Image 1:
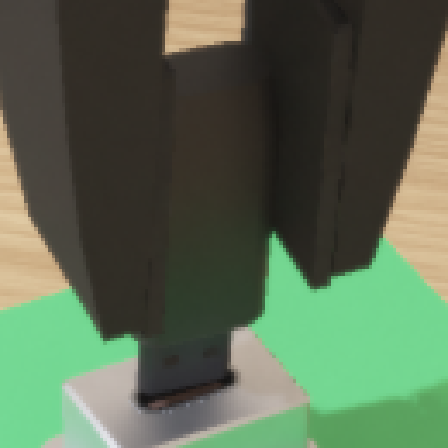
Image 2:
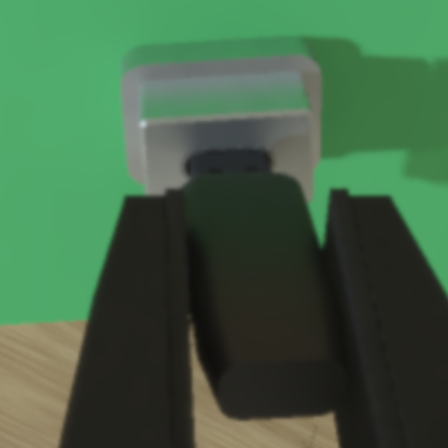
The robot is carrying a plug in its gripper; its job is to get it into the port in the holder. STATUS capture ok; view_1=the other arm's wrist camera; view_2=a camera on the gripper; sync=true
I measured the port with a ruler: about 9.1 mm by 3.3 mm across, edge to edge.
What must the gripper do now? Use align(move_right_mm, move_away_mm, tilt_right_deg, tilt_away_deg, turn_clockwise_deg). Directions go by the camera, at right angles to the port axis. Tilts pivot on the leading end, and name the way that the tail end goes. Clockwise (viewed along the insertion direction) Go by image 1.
align(0.3, -0.6, -3, -1, -4)

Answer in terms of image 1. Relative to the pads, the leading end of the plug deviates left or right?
left
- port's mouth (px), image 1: [186, 387]
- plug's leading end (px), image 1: [182, 379]
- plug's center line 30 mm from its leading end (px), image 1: [204, 78]
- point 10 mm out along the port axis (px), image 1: [187, 292]
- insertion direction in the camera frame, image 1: [0.00, 0.76, 0.65]
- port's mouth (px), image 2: [228, 164]
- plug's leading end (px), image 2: [228, 161]
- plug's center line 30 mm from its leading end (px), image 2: [280, 381]
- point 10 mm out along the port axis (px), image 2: [237, 225]
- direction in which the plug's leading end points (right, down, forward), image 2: [-0.07, -0.43, 0.90]
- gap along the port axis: 0.4 mm
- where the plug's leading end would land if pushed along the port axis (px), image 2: [228, 159]
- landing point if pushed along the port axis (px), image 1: [182, 383]
